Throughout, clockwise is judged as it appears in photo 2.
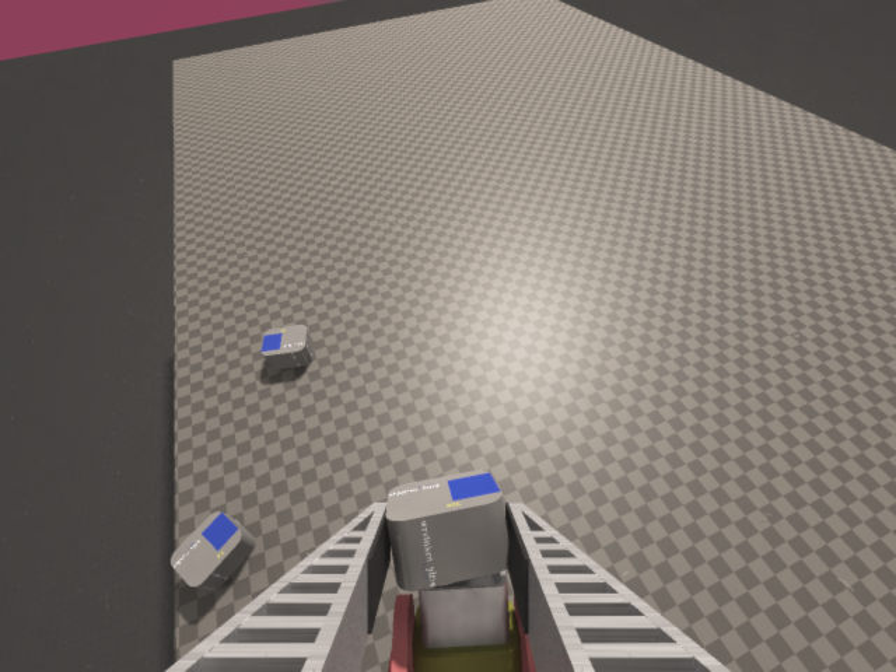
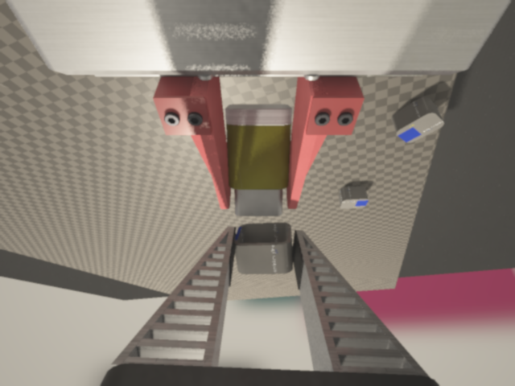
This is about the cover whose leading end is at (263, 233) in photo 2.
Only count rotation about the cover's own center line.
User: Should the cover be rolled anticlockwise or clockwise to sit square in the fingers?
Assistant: Anticlockwise
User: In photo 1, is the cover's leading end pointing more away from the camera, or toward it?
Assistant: Away
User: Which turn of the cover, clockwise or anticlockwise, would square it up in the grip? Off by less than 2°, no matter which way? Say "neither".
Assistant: Anticlockwise
